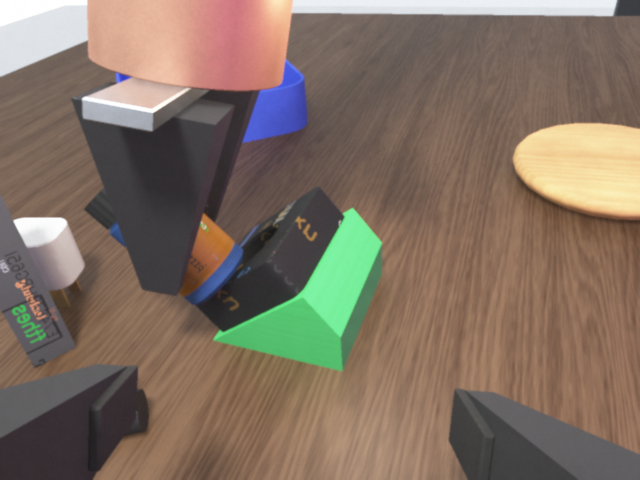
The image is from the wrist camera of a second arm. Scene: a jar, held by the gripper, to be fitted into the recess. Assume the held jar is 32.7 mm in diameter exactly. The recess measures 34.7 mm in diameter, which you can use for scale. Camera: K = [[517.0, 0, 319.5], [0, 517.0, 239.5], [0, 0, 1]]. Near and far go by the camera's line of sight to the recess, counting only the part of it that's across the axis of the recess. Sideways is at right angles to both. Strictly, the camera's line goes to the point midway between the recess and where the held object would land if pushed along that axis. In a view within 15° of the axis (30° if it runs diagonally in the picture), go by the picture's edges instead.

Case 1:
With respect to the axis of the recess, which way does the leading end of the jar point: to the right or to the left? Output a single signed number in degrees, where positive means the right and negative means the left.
4
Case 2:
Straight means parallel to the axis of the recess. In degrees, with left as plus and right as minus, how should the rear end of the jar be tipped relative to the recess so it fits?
-4°
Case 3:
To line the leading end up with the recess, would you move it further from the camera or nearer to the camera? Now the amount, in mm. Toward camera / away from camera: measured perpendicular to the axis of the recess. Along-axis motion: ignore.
Can't tell exactly from this view: somewhere between 11.0 mm further and 22.0 mm further. A closer look or another angle would help.
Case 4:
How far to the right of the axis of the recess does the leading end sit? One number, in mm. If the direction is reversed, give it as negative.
-18.7
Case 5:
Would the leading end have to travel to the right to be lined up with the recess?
Yes
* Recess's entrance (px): [249, 249]
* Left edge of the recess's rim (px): [222, 274]
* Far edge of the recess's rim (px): [243, 246]
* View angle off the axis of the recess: 79°
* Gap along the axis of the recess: 2.1 mm
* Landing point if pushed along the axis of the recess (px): [223, 282]
